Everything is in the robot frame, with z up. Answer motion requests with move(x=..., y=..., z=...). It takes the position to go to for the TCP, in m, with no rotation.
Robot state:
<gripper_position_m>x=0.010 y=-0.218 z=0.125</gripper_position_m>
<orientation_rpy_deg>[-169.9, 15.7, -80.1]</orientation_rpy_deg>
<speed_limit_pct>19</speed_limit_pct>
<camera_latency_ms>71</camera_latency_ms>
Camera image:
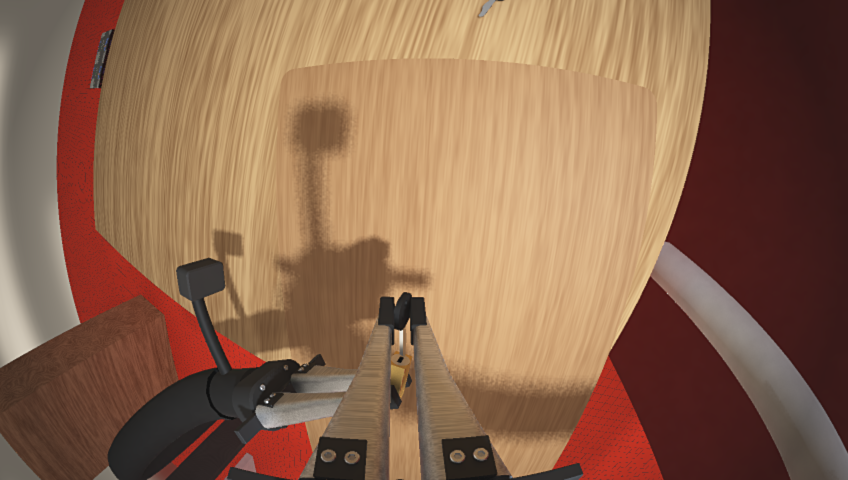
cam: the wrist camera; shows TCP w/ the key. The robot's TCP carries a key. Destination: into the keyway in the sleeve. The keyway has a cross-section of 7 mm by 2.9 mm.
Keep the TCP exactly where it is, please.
move(x=0.010, y=-0.218, z=0.125)
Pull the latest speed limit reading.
19%
